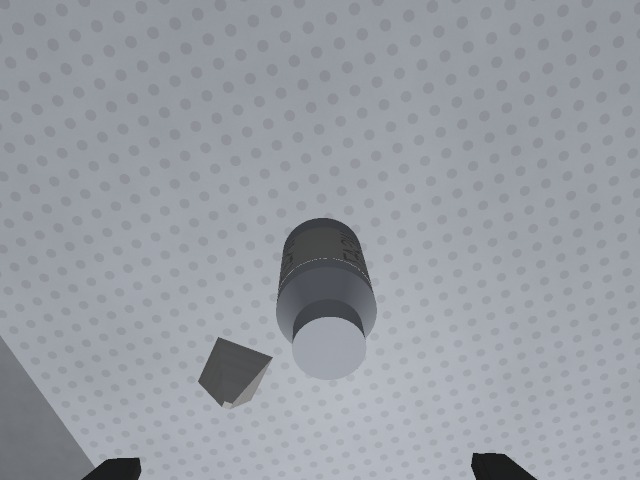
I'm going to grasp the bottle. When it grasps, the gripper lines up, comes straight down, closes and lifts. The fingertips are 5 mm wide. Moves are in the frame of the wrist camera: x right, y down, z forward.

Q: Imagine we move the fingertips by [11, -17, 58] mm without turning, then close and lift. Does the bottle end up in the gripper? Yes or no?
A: Yes

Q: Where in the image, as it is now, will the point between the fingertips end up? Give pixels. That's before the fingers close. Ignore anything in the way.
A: [339, 347]

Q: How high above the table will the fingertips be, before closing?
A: 87 mm
